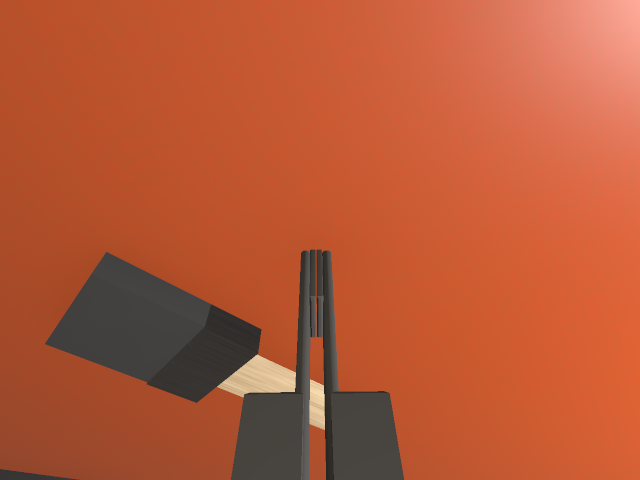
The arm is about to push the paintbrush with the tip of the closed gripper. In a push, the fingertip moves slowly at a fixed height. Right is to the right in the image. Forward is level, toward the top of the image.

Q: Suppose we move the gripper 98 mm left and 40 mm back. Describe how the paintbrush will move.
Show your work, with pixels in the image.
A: The push goes from [316, 269] to [88, 339].
In the image, it goes mostly left.
The center of mass is at [213, 360].
The push's line passes above the center of mass.
Pushing left, above the center of mass, turns it counterclockwise.
Answer: It slides, and turns counterclockwise by about 30° (seen from above).

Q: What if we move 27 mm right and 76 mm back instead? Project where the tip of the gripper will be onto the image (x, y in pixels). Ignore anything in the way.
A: [371, 382]

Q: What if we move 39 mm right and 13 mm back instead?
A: [417, 293]

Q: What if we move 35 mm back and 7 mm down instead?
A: [316, 317]
